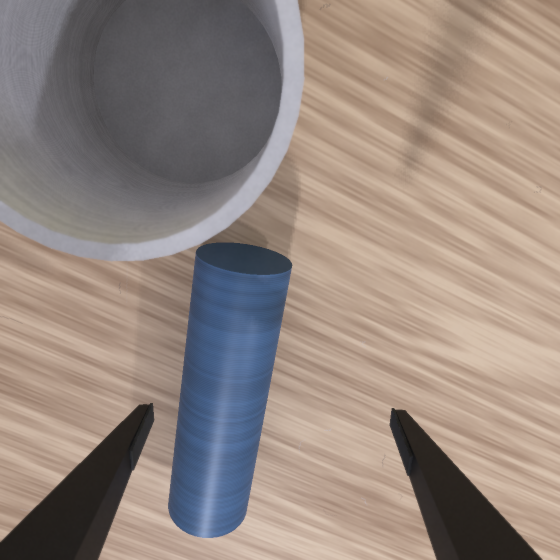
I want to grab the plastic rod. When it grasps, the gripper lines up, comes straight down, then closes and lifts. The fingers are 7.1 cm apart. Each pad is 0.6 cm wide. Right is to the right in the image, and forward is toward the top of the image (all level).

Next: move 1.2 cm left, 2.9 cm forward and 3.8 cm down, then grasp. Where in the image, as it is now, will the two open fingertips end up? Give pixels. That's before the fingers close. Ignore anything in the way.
[139, 278] and [339, 283]

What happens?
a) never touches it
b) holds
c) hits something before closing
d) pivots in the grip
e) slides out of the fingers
b

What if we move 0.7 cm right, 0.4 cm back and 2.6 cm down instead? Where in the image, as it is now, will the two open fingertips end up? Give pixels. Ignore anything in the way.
[193, 377] and [392, 381]
